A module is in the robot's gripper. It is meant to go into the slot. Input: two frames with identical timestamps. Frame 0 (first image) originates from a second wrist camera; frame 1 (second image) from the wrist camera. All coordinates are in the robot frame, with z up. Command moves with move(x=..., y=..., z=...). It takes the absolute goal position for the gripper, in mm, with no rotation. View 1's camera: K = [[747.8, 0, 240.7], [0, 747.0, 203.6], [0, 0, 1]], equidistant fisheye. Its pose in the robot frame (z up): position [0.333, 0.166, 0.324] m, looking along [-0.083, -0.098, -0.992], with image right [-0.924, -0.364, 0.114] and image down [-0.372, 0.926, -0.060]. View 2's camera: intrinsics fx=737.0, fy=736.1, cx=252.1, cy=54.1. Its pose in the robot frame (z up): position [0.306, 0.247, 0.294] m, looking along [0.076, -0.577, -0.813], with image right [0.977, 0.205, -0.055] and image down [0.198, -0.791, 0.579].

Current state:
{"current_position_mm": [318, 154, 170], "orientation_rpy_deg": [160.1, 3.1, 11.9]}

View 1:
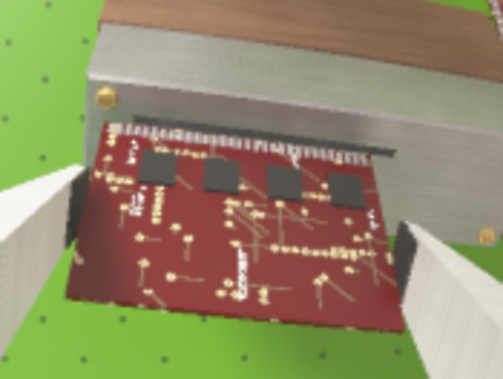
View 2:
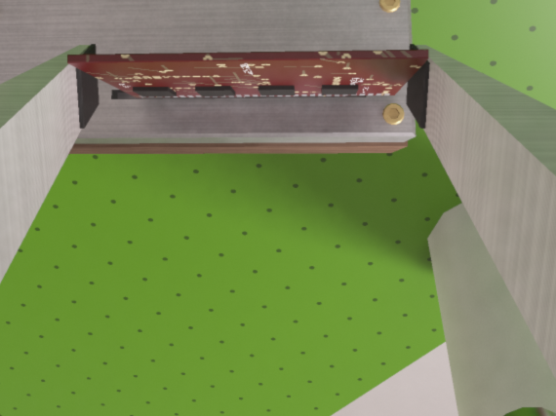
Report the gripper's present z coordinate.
170
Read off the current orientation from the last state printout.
[160.1, 3.1, 11.9]
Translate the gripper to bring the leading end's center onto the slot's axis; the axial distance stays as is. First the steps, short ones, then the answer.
Now at [318, 154, 170]
Move by [-7, -1, 0]
x: 318 - 7 = 311
y: 154 - 1 = 153
z: 170 + 0 = 170
Answer: move(x=311, y=153, z=170)
